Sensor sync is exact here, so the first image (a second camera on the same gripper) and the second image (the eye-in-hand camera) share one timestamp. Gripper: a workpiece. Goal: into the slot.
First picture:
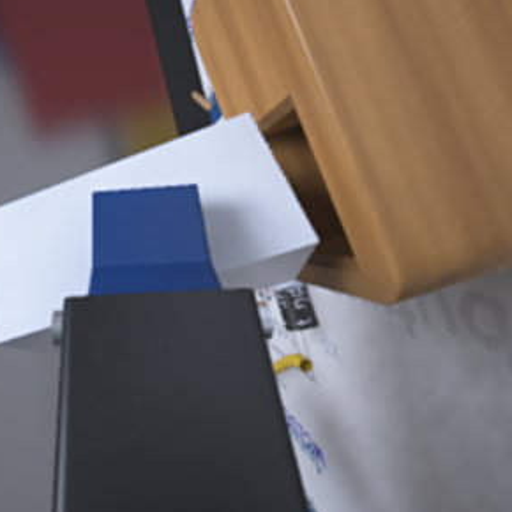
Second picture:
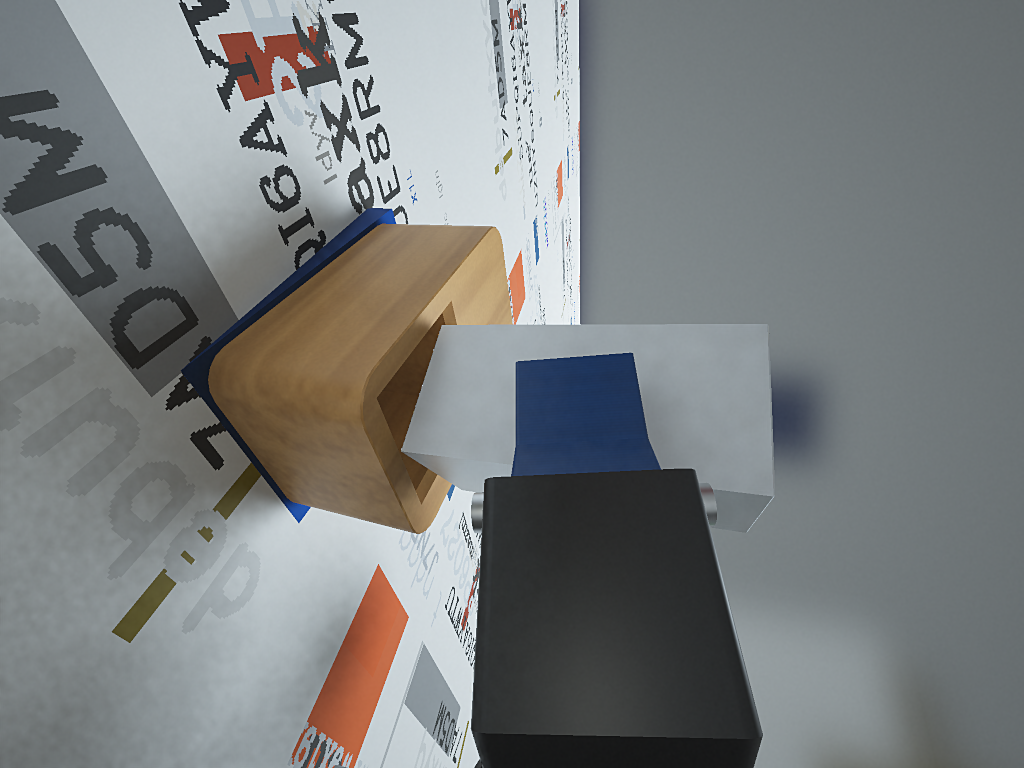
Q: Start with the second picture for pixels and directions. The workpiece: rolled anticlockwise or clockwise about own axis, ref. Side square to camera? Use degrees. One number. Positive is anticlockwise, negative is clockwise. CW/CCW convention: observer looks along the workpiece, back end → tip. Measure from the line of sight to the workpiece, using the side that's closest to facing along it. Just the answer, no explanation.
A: -21

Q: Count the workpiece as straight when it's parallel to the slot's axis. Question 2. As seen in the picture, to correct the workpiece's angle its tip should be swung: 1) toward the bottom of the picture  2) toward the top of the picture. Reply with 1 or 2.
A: 2

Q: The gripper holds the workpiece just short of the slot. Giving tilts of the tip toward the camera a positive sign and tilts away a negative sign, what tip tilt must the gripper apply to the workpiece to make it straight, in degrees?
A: +5°

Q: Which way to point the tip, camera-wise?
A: Toward the camera.

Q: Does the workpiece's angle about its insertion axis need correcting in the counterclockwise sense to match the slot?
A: No.

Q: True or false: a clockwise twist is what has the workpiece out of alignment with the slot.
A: False
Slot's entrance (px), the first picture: [287, 192]
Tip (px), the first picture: [274, 201]
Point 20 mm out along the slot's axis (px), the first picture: [200, 222]
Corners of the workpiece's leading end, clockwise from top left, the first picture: [249, 111], [320, 241], [295, 279], [244, 176]
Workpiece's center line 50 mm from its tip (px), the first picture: [63, 273]
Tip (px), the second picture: [451, 412]
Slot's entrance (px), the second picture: [436, 401]
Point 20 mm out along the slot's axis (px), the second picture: [517, 414]
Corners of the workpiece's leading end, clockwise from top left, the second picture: [441, 324], [487, 385], [460, 490], [400, 451]
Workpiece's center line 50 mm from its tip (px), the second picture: [681, 430]
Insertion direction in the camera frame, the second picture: [-0.95, -0.13, 0.30]
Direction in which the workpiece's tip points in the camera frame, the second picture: [-0.93, -0.05, 0.37]
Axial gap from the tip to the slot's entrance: 4.0 mm
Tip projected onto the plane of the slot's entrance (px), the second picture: [436, 409]
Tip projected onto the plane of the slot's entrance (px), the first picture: [292, 195]
